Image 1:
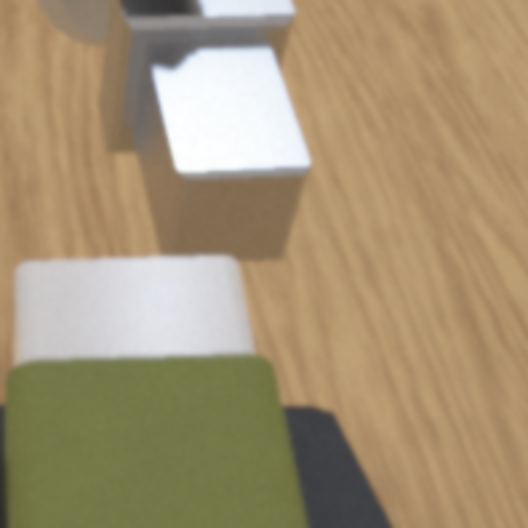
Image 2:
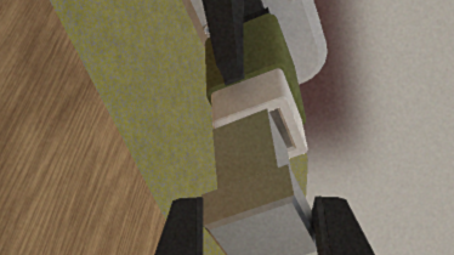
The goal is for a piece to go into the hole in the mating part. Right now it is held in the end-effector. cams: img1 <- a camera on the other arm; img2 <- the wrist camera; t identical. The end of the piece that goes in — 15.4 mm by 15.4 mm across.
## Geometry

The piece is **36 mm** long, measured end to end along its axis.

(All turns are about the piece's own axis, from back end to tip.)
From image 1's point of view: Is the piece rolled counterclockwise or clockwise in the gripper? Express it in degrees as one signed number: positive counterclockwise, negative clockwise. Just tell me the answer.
-25
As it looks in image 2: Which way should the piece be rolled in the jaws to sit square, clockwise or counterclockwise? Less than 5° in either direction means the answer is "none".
clockwise
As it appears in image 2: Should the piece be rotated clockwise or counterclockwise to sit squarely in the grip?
clockwise
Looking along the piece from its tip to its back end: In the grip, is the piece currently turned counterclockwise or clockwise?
clockwise
